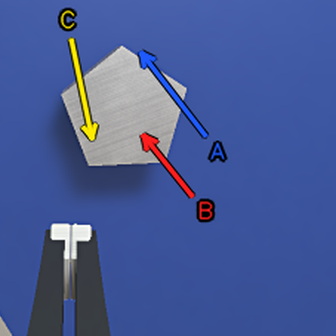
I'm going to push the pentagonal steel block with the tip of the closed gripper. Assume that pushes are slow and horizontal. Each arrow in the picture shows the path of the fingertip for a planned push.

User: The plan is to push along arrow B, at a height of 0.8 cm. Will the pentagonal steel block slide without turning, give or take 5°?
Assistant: Yes

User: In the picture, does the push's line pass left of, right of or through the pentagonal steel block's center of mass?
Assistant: Through it

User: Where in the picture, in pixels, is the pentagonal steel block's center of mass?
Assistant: (121, 108)

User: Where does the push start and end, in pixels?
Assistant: From (191, 195) to (143, 136)
